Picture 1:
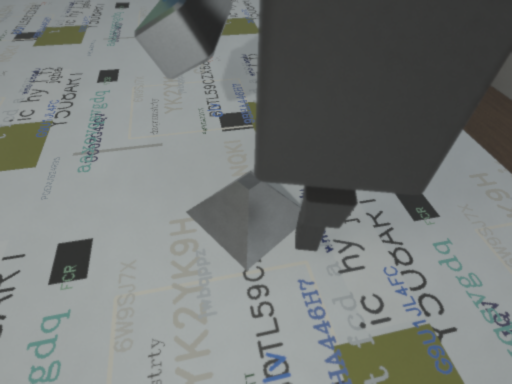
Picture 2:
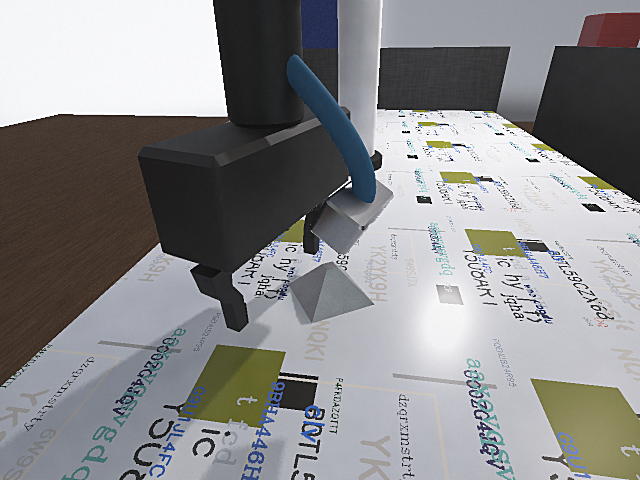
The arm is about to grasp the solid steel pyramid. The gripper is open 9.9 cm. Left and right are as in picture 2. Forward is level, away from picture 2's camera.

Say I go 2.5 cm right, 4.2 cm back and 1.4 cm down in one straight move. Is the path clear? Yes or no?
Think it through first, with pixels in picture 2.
Path of the gripper's tip: (280, 282) to (309, 332)
Height above the table: 1.8 cm to 0.4 cm
After 2.0 cm, a finger hits the solid steel pyramid at (325, 270).
Answer: No
